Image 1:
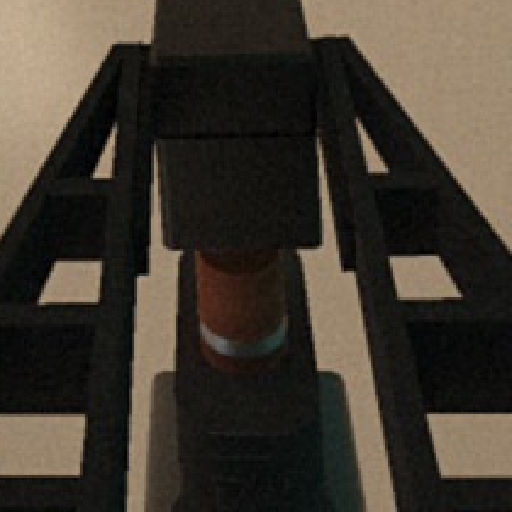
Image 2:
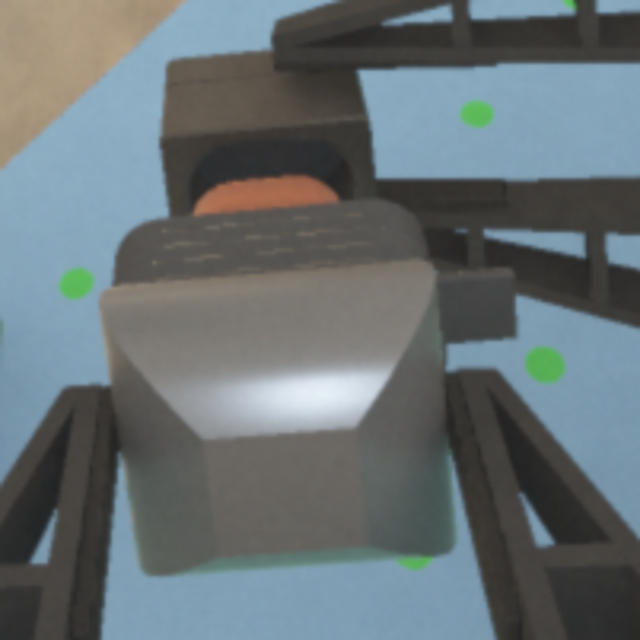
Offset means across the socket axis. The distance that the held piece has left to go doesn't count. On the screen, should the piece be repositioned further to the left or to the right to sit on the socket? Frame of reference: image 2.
It should be repositioned further to the right.

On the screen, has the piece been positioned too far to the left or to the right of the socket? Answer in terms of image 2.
It has been positioned too far to the left.

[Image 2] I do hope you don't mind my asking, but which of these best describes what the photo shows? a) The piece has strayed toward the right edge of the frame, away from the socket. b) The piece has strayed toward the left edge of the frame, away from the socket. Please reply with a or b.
b

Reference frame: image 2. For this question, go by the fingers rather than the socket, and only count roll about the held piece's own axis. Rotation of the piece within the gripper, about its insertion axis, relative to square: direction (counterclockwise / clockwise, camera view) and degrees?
counterclockwise, 3°

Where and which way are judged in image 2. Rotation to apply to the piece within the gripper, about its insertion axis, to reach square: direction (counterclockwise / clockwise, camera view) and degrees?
clockwise, 3°

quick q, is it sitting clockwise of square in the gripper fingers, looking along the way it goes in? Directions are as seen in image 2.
no
